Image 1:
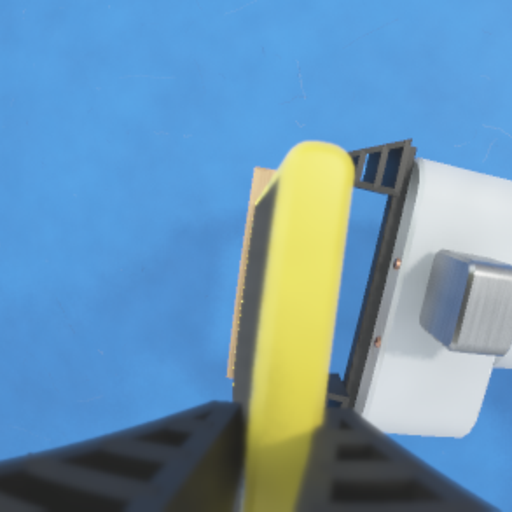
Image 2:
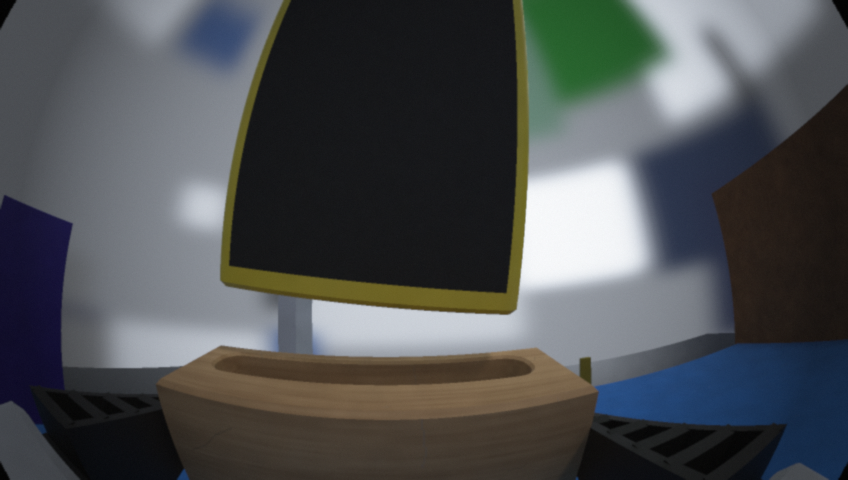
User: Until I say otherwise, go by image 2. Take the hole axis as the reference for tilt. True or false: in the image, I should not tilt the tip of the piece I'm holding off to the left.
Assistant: True
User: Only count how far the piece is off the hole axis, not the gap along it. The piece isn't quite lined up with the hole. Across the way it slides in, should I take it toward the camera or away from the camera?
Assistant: toward
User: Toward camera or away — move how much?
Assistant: 4.0 mm toward the camera.
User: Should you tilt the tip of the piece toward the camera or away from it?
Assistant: toward
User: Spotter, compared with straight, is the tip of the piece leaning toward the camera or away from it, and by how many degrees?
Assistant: Away from the camera, 2.1°
